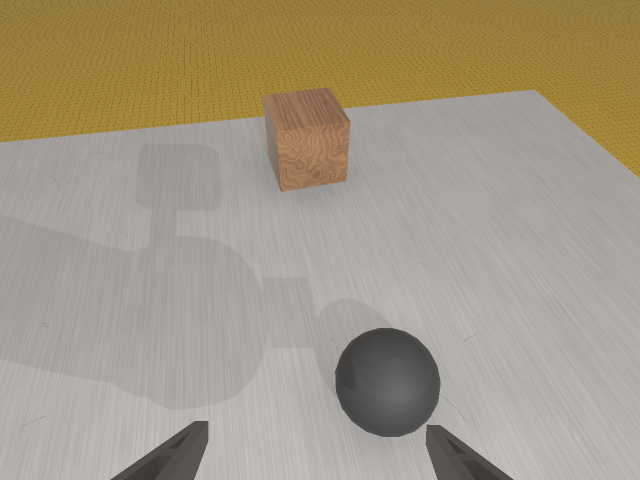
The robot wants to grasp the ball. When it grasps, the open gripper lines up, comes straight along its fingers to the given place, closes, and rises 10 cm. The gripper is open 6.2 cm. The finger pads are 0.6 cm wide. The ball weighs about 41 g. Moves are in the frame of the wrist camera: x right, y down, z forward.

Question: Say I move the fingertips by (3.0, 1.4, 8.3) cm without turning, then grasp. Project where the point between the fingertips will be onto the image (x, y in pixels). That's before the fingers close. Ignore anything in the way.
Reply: (381, 385)

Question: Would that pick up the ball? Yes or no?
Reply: Yes

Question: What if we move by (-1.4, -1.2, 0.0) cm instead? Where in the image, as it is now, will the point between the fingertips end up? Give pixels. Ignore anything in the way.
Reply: (268, 389)

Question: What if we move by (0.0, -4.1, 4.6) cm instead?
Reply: (317, 275)

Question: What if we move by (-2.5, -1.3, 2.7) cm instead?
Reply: (245, 360)

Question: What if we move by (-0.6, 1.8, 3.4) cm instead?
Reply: (300, 441)
